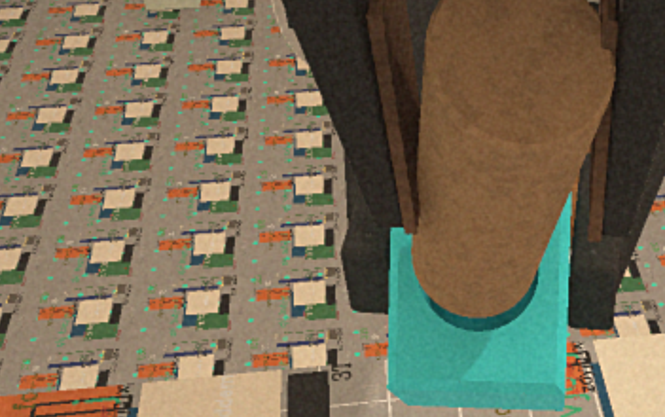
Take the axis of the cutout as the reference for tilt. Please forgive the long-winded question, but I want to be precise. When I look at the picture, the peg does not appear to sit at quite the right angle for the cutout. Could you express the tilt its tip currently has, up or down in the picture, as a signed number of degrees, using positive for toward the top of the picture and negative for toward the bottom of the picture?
-6°
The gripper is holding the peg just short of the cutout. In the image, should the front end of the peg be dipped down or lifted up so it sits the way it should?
up
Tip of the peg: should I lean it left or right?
Right.
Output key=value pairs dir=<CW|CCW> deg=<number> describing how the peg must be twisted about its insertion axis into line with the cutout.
dir=CW deg=20
